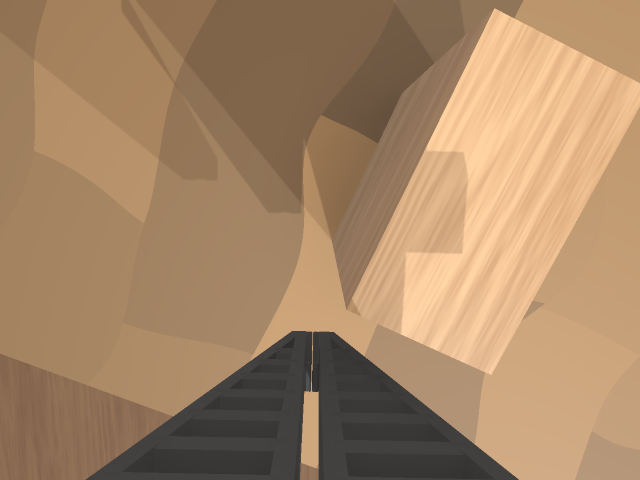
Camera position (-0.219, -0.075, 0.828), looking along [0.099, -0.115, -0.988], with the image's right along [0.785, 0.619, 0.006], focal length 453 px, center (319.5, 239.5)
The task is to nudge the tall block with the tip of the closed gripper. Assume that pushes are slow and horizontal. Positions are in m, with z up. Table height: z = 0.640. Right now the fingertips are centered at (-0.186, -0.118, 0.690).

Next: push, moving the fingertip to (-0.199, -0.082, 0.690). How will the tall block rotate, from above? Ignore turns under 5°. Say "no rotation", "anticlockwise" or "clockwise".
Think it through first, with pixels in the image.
The push goes from (312, 344) to (353, 232).
In the image, it goes mostly up.
The center of mass is at (433, 192).
The push's line passes left of the center of mass.
Pushing up, left of the center of mass, turns it clockwise.
Answer: clockwise

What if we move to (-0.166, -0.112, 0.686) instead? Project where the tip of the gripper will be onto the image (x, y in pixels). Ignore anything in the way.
(374, 360)

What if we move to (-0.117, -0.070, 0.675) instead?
(550, 339)

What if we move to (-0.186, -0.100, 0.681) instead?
(346, 293)
